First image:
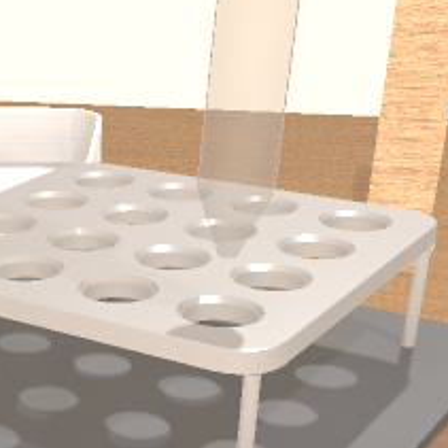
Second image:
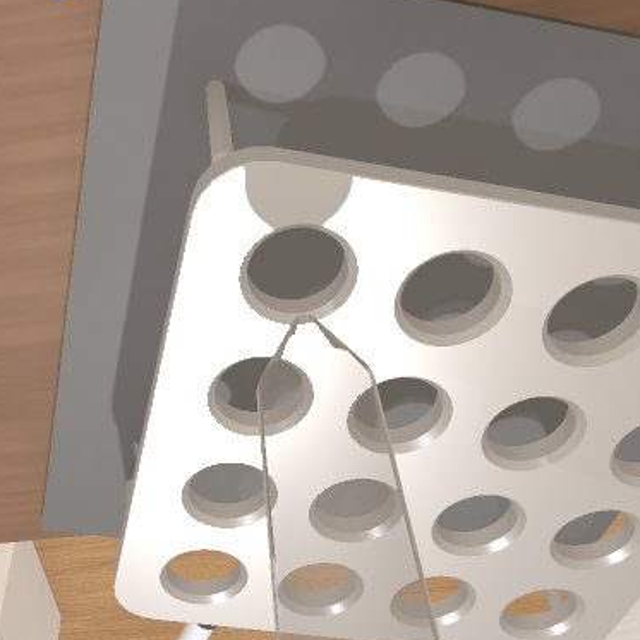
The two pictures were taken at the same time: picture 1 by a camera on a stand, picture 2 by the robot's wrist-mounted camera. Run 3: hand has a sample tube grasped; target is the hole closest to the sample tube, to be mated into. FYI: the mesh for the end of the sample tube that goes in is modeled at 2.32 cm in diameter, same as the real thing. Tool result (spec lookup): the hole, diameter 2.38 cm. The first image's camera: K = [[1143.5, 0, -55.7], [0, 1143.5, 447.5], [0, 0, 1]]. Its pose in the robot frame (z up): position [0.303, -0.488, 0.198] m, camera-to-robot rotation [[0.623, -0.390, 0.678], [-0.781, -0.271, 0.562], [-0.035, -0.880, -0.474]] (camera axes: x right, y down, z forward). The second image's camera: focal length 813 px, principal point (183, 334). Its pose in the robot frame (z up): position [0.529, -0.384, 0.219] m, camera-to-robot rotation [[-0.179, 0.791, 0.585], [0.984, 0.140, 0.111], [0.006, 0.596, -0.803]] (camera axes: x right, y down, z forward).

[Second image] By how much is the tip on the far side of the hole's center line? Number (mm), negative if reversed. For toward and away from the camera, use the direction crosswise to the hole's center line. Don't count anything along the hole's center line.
0.4
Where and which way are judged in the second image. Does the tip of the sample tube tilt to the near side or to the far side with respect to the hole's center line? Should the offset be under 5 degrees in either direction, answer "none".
none
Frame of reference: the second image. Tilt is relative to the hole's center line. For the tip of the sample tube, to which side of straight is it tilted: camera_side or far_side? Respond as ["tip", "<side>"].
["tip", "camera_side"]
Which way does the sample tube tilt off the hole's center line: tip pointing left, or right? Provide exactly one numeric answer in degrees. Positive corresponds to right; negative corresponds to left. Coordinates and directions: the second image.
2
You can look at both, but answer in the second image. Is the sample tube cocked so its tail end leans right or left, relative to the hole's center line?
Left
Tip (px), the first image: (227, 255)
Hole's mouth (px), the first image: (220, 310)
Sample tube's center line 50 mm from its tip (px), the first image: (247, 90)
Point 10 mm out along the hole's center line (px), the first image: (222, 281)
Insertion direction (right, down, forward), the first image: [0.04, 0.88, 0.47]
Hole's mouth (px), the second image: (298, 276)
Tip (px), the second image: (304, 325)
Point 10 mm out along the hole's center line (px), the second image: (303, 300)
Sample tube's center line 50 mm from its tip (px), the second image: (335, 511)
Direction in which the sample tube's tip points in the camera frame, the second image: [0.01, -0.64, 0.77]
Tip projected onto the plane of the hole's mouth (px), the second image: (295, 278)
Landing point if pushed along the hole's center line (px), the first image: (222, 310)
